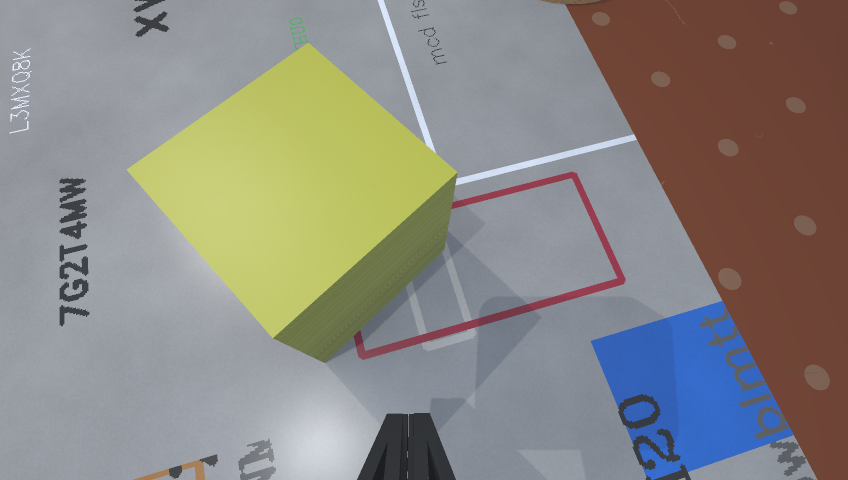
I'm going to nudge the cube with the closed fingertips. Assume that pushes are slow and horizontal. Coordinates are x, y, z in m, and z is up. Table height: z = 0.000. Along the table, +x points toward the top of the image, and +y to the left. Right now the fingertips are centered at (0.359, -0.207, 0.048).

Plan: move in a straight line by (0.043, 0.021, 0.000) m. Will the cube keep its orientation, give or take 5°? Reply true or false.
true
